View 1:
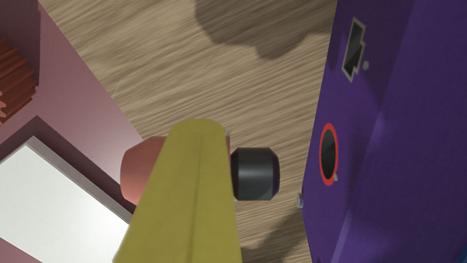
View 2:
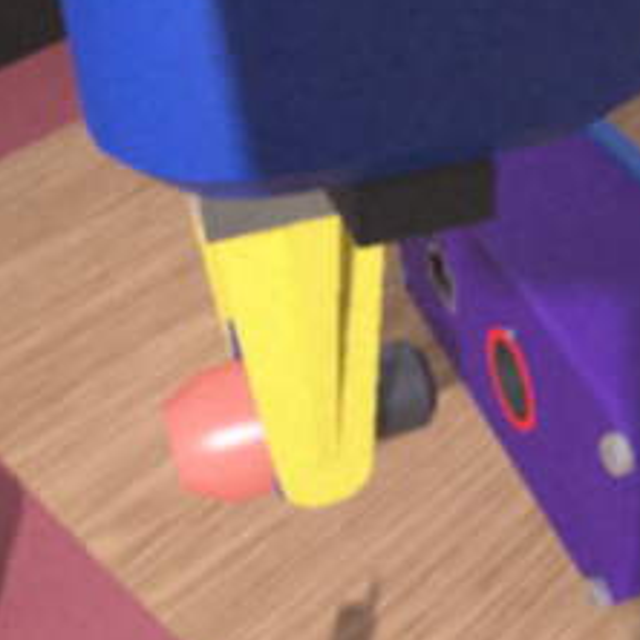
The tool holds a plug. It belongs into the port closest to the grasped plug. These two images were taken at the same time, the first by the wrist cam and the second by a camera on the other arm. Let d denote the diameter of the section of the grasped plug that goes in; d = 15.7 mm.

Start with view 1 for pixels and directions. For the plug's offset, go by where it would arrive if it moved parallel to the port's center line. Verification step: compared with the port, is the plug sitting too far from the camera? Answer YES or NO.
NO

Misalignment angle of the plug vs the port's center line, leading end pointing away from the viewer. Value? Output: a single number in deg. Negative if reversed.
2

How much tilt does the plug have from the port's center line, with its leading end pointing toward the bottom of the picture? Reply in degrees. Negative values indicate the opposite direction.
-2

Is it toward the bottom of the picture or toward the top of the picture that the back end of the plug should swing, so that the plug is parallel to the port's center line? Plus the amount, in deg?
Up, 2°

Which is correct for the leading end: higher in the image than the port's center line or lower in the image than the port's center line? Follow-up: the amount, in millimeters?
Lower, 6 mm

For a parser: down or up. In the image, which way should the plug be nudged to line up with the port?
up
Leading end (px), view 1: [276, 173]
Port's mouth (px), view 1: [327, 154]
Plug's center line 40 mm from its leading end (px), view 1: [141, 173]
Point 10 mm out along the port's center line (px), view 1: [296, 153]
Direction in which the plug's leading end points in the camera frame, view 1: [1.00, 0.00, 0.02]
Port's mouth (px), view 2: [510, 379]
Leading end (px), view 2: [426, 380]
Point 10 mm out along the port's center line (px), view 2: [458, 395]
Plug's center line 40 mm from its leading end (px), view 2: [195, 442]
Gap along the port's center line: 17 mm
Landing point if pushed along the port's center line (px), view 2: [515, 353]
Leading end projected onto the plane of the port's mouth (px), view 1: [332, 175]

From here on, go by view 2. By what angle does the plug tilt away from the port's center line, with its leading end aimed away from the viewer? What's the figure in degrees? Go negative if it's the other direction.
2

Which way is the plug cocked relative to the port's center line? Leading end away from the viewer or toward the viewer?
Away
